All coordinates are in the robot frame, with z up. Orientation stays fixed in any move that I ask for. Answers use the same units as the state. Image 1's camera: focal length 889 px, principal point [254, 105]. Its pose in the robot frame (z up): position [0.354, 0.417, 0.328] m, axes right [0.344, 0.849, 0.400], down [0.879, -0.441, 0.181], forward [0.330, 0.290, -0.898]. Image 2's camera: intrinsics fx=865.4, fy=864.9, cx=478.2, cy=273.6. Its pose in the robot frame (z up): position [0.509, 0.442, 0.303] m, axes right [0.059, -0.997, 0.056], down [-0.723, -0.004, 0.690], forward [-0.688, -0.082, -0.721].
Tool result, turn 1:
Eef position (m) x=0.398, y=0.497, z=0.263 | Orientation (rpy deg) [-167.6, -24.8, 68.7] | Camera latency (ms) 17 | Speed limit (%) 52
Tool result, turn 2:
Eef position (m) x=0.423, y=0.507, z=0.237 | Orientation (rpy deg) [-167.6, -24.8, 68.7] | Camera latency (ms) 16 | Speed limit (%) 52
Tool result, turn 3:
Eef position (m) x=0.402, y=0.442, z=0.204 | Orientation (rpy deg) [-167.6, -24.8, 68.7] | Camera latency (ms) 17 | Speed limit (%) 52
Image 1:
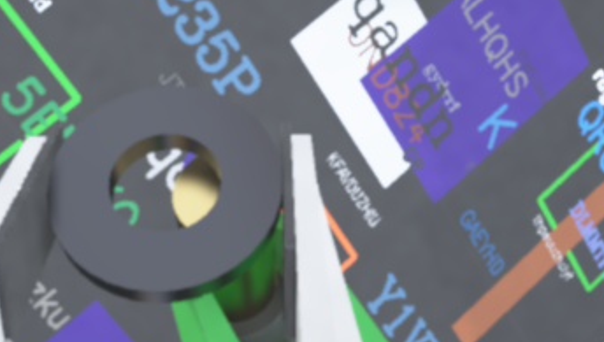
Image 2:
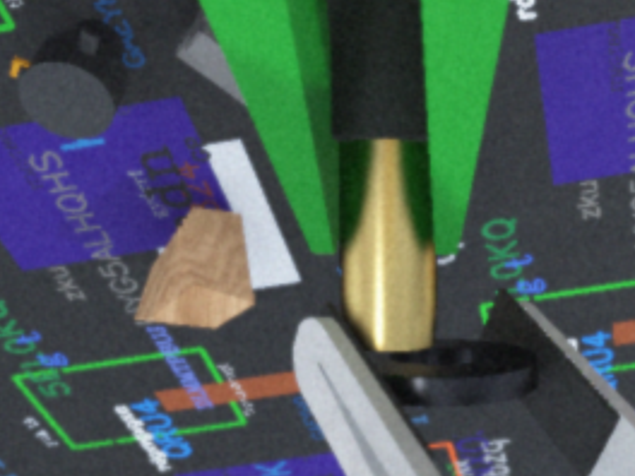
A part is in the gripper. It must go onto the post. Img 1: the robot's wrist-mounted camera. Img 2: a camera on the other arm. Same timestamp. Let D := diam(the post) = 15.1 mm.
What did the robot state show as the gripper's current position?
x=0.402, y=0.442, z=0.204
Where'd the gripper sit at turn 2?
x=0.423, y=0.507, z=0.237
